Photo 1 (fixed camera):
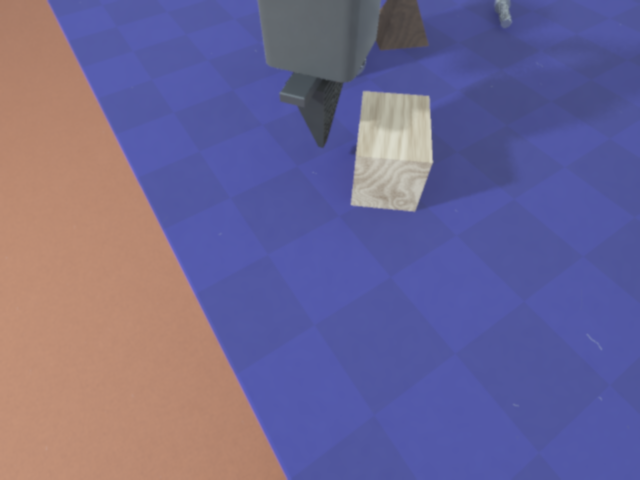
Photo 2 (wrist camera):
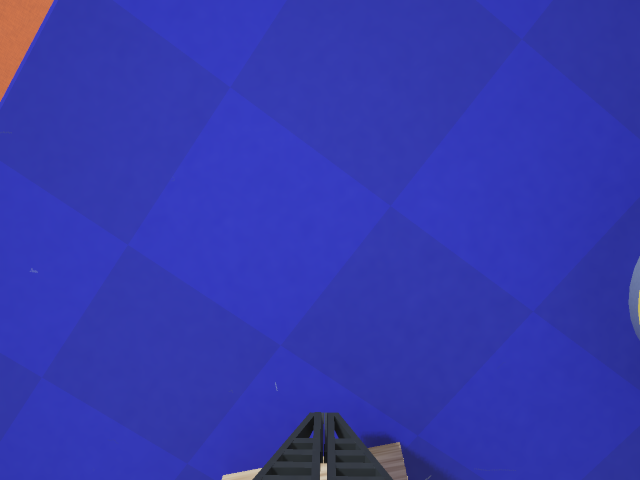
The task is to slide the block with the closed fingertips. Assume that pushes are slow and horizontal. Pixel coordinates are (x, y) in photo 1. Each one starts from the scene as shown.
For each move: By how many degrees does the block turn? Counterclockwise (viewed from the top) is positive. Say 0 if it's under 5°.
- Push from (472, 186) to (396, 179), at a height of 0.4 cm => -14
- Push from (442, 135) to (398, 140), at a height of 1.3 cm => 21
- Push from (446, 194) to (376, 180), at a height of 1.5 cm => -35
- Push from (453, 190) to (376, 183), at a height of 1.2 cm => -32
